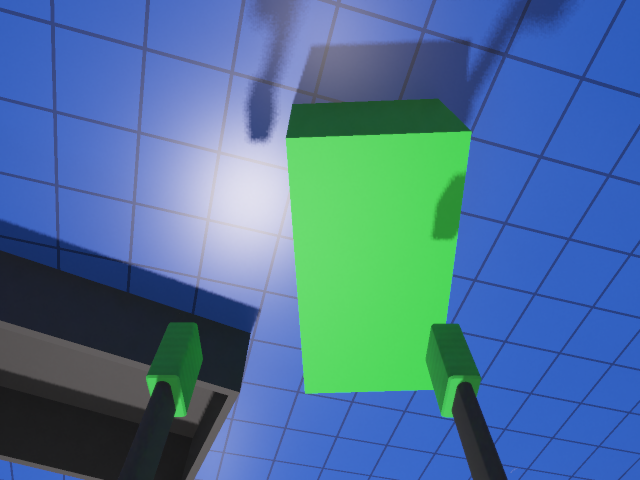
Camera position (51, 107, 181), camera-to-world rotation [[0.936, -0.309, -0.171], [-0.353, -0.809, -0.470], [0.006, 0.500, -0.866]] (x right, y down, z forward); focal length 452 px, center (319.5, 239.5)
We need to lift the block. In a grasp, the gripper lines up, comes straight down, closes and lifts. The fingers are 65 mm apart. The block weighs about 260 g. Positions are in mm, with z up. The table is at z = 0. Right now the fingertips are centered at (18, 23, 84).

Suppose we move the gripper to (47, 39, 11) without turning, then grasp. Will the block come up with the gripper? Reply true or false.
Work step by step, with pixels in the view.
Open fingertips: (286, 166) and (450, 167)
Their height above the table: 11 mm
Way in: clear.
The fingers overlap it by 33 mm from their tips.
Width at the pads: 57 mm
Once gripped, the pads press on it head-on.
Weight: about 260 g
Center of mass: (368, 253), 34 mm horizontally from the middle of where it's gripped
The pads can hold that.
Answer: true
